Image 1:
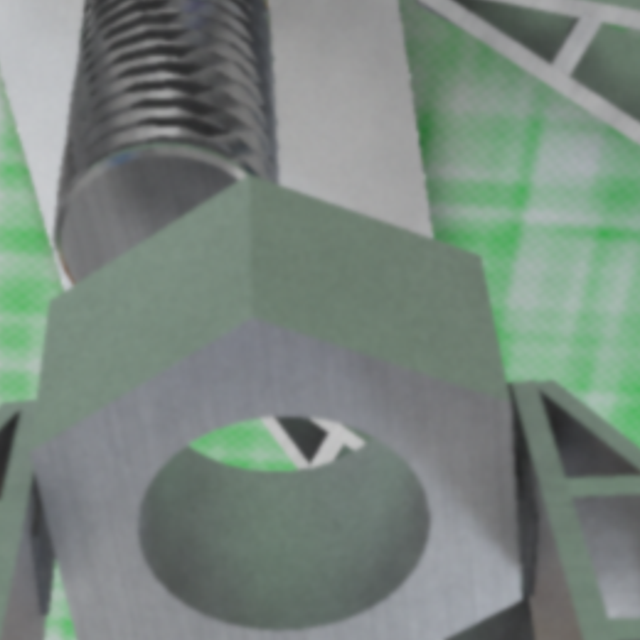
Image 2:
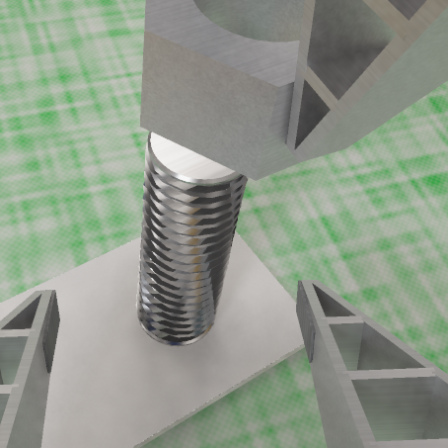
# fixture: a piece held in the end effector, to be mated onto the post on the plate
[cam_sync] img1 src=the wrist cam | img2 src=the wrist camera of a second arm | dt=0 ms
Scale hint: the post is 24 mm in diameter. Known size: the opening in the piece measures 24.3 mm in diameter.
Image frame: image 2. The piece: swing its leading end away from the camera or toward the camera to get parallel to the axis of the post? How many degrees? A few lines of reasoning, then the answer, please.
If it were straight, the piece would be seen about 49° from end-on
It's seen about 49° from end-on
Its back end leans 49 - 49 = 0°
Answer: 0°
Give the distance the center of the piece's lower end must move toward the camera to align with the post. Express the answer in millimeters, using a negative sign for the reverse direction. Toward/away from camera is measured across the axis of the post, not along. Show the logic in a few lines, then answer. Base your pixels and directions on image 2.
Image 2: leading end at (246, 90), post at (200, 141)
Image 1: leading end at (278, 372), post at (167, 244)
Let g be the gap along the axis, d the offset away from image 2's camera, and s the offset to the right in image 2
s ≈ 7.3 mm
In image 2 it looks 10.4 mm out along the axis: 0.7 g + 0.71 d - 0.02 s = 10.4
In image 1 it looks 11.4 mm out along the axis: 0.58 g - 0.39 d - 0.72 s = 11.4
Solving: g = 23.3 mm, d = -8.1 mm
Answer: -8.1
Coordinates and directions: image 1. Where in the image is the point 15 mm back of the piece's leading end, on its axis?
(282, 483)
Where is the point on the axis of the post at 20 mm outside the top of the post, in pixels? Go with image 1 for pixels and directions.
(162, 366)
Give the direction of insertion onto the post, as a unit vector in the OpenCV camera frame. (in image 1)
[-0.03, -0.55, 0.83]
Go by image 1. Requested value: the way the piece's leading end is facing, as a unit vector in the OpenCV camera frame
[-0.03, -0.55, 0.83]
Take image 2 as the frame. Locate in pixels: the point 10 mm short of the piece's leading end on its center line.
(255, 46)
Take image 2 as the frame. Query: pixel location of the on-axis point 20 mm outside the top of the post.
(211, 69)
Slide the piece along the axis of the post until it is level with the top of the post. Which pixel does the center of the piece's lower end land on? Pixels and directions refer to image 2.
(229, 174)
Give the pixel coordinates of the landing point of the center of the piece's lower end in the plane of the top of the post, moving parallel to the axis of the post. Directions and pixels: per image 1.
(272, 229)
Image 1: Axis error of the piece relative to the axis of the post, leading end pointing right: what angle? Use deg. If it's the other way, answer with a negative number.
0
